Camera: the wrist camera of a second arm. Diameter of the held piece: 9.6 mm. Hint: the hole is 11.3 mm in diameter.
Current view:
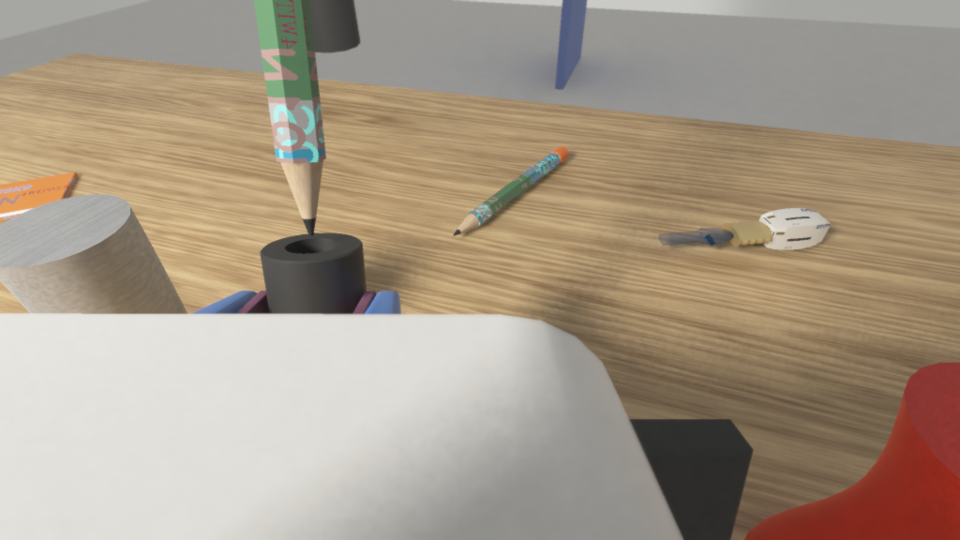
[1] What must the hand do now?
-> It's lined up and straight, so guide it straight in.

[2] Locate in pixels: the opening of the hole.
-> [312, 245]

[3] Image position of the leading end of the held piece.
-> [311, 235]

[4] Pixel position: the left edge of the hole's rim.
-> [284, 248]

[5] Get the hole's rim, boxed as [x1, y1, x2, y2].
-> [284, 238, 339, 253]

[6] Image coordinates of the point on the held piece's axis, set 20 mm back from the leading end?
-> [299, 138]

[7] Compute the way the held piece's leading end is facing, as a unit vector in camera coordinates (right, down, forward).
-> [0.00, 0.94, 0.35]

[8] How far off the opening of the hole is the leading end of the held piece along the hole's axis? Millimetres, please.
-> 2.3 mm

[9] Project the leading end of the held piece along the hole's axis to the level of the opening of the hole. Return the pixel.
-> [312, 245]

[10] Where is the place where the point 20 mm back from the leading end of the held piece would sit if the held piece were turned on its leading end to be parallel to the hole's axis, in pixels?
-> [299, 138]
